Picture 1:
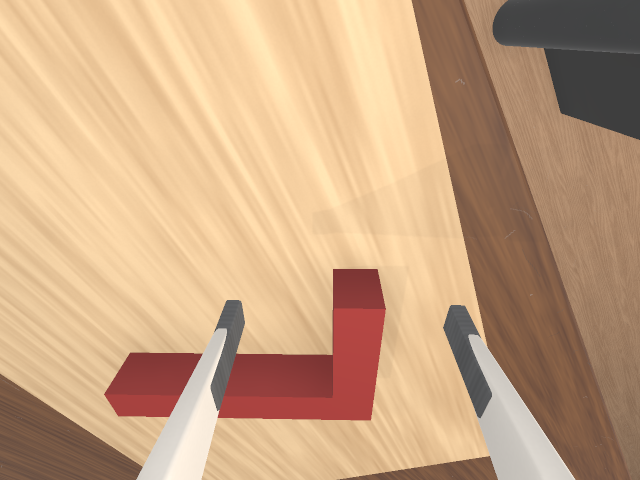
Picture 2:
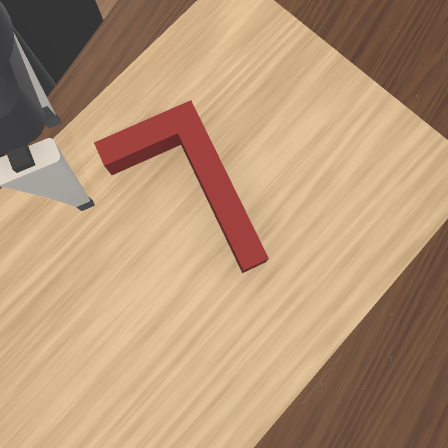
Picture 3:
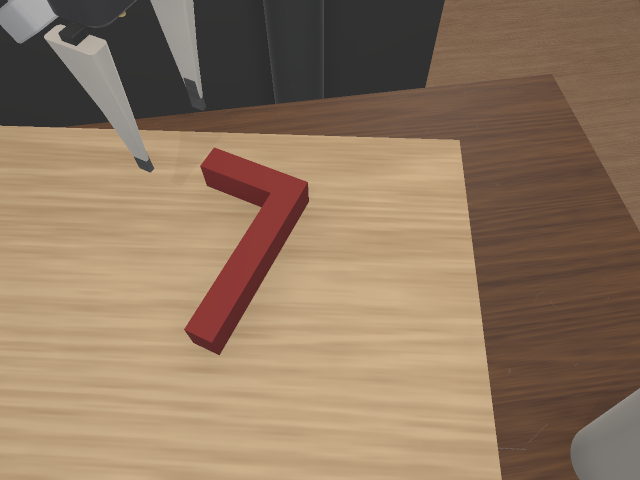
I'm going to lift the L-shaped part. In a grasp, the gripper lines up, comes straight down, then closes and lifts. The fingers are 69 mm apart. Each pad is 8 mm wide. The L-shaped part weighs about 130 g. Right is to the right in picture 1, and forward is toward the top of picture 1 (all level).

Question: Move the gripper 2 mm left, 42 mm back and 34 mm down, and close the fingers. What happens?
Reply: It's held firmly, and lifts cleanly.

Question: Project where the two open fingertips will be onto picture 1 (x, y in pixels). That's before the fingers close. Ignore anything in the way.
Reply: (264, 321) and (402, 325)

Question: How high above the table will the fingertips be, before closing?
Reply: 18 mm
